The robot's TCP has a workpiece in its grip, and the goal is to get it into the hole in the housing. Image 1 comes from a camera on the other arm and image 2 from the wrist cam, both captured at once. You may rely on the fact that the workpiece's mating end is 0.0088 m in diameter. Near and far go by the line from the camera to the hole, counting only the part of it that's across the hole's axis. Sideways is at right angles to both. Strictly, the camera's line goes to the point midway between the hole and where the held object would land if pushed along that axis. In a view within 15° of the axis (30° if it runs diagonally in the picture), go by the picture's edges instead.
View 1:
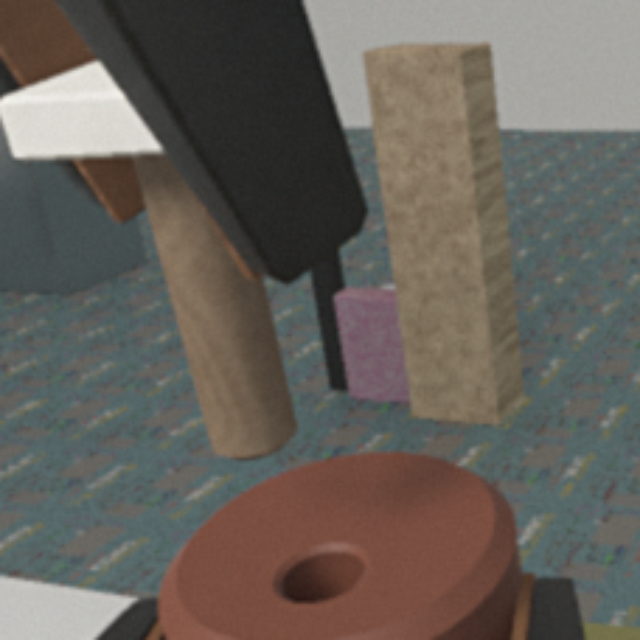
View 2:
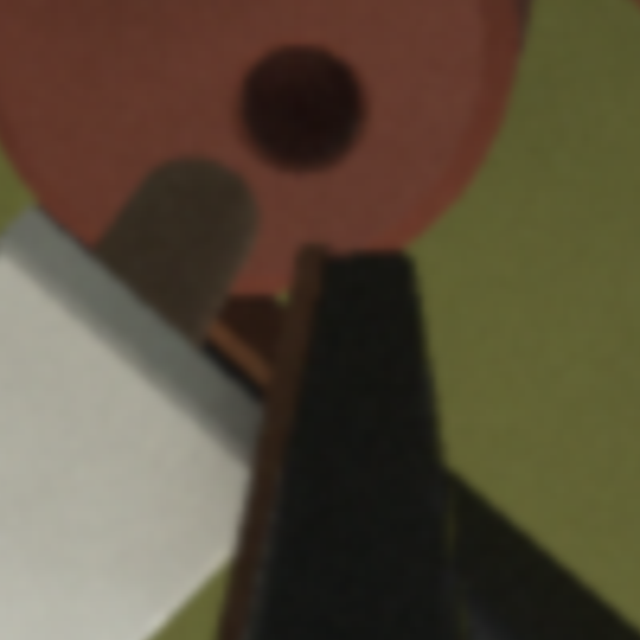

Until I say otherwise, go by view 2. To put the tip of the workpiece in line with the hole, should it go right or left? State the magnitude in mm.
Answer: right, 2.3 mm

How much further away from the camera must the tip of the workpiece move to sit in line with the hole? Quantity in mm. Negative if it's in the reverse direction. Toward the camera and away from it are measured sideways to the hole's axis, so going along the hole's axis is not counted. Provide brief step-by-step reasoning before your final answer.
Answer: View 2: tip at (198, 213), hole at (299, 106)
View 1: tip at (257, 443), hole at (321, 572)
Let g be the gap along the axis, d the offset away from view 2's camera, and s the offset to the right in view 2
s ≈ -2.3 mm
In view 2 it looks 9.4 mm out along the axis: 0.35 g + 0.94 d + 0.02 s = 9.4
In view 1 it looks 15.2 mm out along the axis: 0.81 g + 0.1 d - 0.58 s = 15.2
Solving: g = 16.6 mm, d = 3.9 mm
Final answer: -3.9
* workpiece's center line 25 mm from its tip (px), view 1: (202, 226)
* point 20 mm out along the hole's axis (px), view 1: (287, 422)
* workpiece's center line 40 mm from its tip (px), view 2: (19, 499)
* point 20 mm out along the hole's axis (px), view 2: (246, 199)
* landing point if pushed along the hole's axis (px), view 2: (246, 134)
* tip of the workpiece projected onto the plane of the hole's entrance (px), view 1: (287, 566)

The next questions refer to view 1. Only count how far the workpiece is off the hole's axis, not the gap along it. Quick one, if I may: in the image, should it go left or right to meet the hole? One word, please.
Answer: right

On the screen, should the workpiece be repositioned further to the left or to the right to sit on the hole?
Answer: It should be repositioned further to the right.
